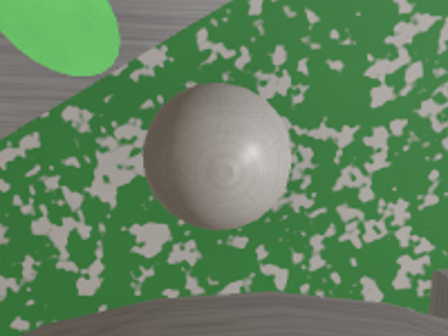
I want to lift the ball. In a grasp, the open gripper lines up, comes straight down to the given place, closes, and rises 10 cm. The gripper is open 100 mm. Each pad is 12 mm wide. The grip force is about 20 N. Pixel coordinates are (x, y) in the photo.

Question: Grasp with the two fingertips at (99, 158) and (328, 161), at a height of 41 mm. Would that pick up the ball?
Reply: Yes
